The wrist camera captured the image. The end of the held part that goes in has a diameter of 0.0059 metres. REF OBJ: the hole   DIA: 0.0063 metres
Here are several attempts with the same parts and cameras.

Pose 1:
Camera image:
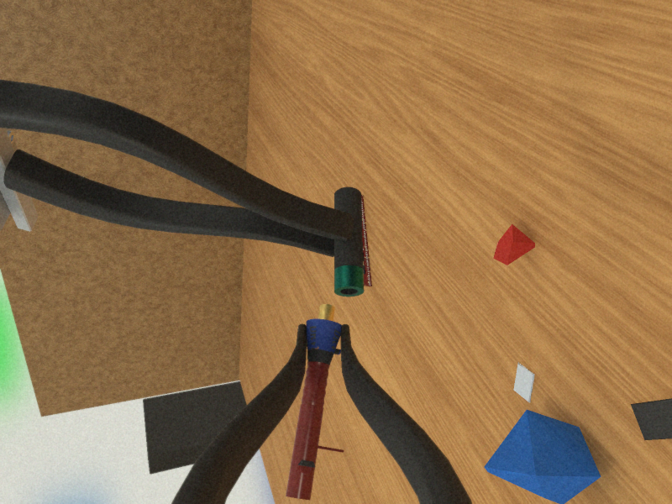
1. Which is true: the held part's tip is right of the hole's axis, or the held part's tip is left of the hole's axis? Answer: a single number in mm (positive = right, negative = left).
-8
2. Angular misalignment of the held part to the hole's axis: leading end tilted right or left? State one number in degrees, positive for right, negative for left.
+8
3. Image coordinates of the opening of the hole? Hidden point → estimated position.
(349, 291)
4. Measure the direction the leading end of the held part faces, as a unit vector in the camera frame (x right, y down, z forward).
[0.14, -0.90, 0.40]

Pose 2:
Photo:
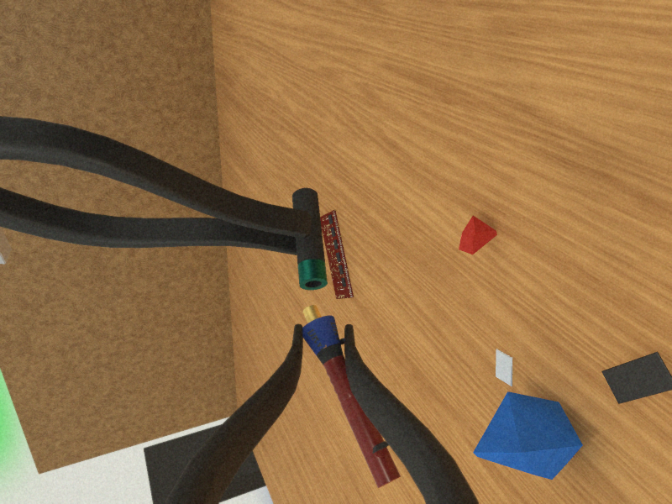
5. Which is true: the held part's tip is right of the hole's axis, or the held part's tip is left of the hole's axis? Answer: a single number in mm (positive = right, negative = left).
-2
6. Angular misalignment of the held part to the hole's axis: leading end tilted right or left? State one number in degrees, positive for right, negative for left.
-18
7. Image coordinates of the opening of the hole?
(313, 284)
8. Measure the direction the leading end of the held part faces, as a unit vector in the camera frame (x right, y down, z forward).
[-0.41, -0.80, 0.43]

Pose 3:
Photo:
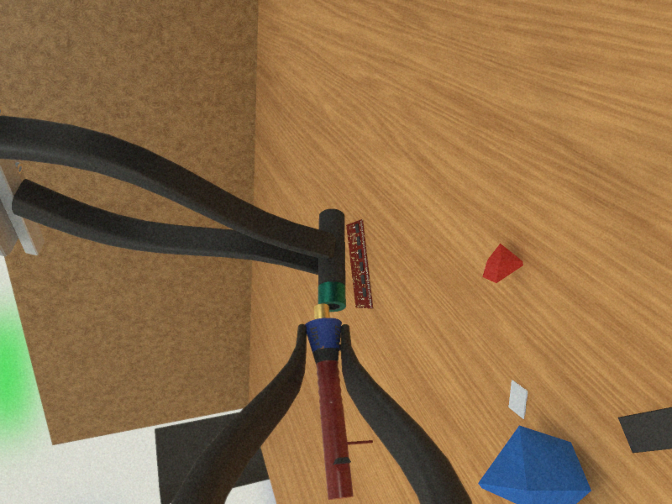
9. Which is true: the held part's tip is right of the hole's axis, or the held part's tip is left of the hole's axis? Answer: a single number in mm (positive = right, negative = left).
-4
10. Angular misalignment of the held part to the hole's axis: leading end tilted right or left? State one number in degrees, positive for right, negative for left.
-6
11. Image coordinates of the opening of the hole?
(331, 306)
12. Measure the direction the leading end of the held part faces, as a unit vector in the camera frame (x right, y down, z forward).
[-0.11, -0.88, 0.46]

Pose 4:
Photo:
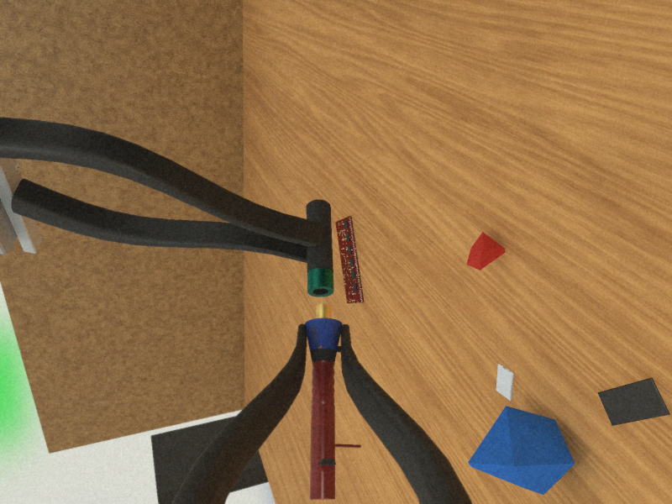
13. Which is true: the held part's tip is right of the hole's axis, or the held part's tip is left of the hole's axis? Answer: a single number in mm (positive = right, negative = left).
+1
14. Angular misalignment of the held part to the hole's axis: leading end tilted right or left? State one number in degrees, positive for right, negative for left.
+2
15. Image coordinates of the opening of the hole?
(320, 291)
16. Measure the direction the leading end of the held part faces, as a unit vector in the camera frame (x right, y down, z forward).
[0.00, -0.88, 0.47]

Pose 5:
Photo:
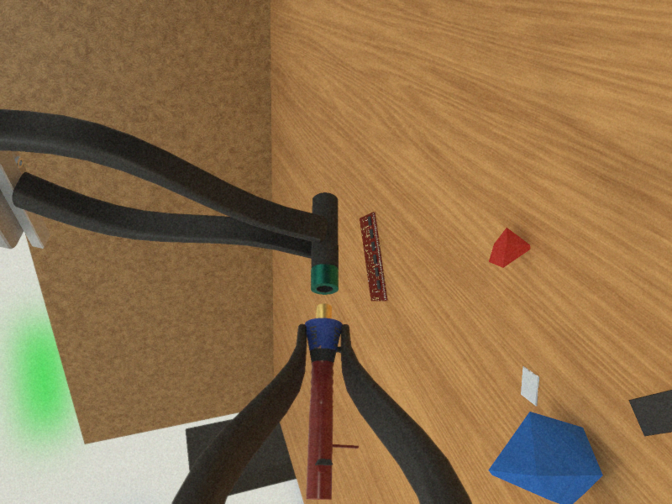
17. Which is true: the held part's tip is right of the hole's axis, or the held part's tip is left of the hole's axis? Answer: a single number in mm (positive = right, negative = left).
0
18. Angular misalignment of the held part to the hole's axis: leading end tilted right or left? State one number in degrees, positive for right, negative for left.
+1
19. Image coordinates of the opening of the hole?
(324, 289)
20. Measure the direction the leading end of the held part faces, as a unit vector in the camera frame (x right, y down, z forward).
[0.02, -0.88, 0.47]

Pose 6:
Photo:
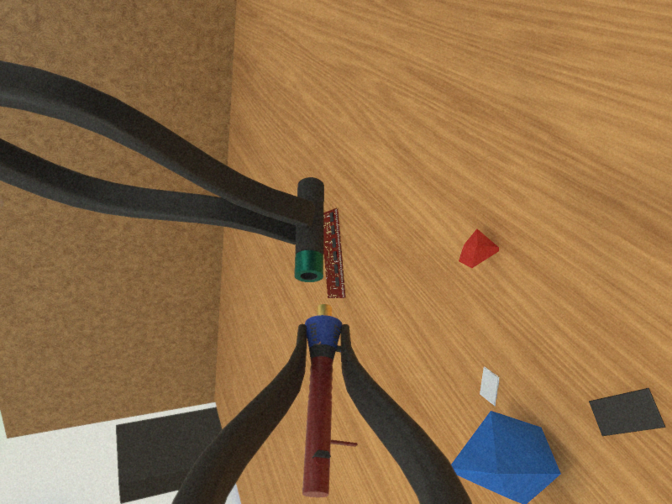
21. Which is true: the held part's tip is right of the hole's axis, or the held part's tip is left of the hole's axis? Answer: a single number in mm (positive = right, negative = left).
+6
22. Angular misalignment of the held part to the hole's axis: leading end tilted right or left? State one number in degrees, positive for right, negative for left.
+2
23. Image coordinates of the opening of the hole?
(308, 276)
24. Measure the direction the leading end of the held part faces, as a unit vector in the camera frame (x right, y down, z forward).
[0.03, -0.80, 0.59]

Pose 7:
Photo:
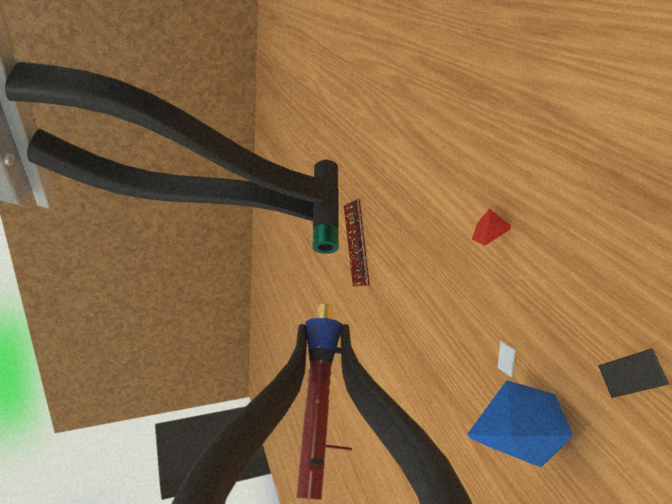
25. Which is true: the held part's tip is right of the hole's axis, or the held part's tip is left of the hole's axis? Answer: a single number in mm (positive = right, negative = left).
0
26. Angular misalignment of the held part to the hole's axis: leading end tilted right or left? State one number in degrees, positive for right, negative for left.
+4
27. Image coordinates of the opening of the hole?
(325, 247)
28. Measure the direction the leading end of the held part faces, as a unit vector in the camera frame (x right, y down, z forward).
[0.07, -0.88, 0.47]

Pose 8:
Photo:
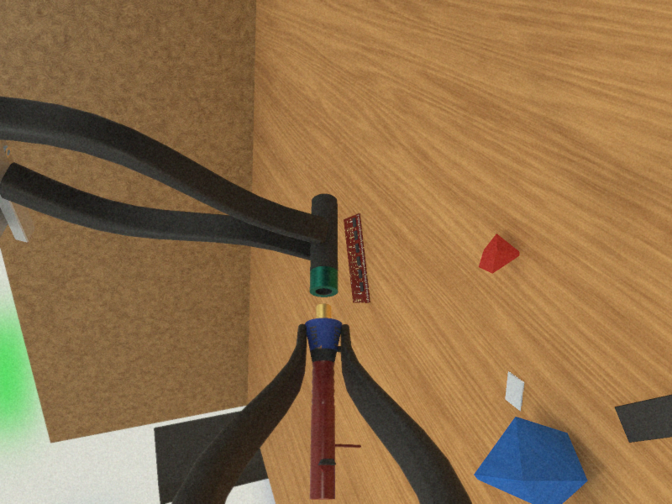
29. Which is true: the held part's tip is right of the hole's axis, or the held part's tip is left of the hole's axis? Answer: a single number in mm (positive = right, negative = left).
0
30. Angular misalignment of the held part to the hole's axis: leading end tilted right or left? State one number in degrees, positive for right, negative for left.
0
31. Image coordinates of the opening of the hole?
(323, 291)
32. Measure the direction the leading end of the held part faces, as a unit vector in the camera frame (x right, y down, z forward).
[0.00, -0.88, 0.47]
